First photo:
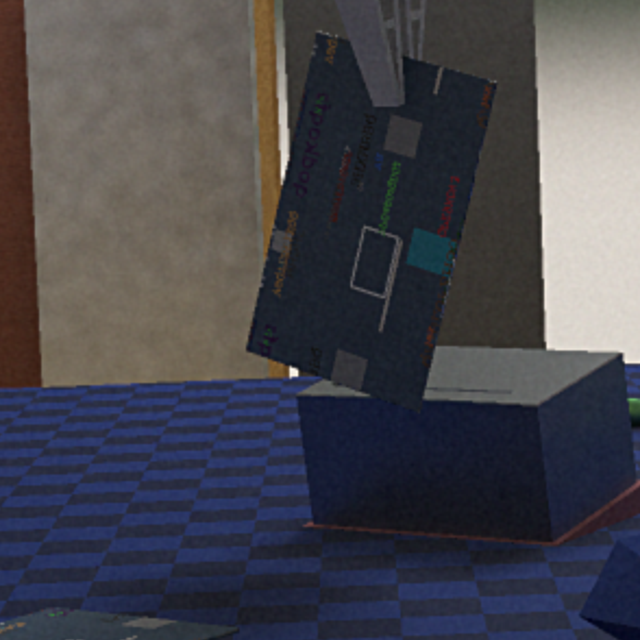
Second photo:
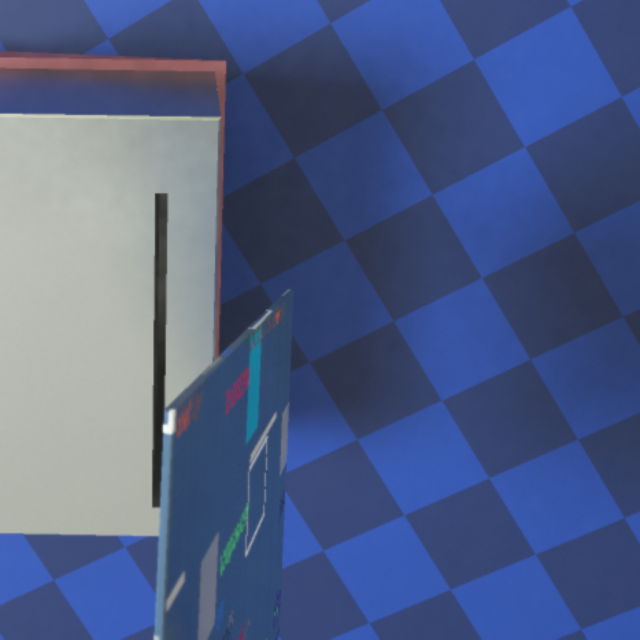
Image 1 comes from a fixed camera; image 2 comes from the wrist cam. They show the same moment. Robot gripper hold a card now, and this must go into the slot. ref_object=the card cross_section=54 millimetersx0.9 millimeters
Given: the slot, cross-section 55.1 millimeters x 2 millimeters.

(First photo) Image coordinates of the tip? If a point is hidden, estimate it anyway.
(331,381)

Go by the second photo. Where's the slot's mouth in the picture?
(159,356)

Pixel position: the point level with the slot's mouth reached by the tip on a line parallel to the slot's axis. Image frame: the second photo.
(279,436)

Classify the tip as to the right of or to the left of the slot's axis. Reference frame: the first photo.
left

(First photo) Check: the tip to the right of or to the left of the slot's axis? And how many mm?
22.7 mm left

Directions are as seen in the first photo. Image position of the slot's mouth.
(420,388)

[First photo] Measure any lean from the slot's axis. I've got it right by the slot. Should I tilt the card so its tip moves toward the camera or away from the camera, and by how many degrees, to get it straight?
Tip away from the camera, 2°

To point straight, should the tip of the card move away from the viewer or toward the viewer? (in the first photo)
away

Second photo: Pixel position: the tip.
(283,461)

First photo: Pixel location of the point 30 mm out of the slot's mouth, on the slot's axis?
(406,277)

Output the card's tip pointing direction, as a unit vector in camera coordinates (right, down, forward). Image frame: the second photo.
[0.22, 0.04, 0.97]

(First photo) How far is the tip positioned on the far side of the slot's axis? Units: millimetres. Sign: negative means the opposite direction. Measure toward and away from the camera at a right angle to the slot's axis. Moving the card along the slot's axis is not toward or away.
-8.9

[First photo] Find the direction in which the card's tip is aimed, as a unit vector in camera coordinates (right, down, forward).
[-0.22, 0.96, 0.15]

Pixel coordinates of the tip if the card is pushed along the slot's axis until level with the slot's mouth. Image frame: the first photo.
(334,408)

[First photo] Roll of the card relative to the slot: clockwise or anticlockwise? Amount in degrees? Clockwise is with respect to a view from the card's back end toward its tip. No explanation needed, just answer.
0°

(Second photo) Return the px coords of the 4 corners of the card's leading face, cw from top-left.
(287,297), (293,298), (279,625), (274,625)

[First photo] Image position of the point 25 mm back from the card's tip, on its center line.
(352,288)

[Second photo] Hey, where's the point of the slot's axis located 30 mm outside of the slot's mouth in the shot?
(154,456)

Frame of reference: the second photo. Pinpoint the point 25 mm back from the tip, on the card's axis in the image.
(261,510)

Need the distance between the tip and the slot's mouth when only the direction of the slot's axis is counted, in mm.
7.3

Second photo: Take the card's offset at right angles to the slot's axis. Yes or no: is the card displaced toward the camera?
No
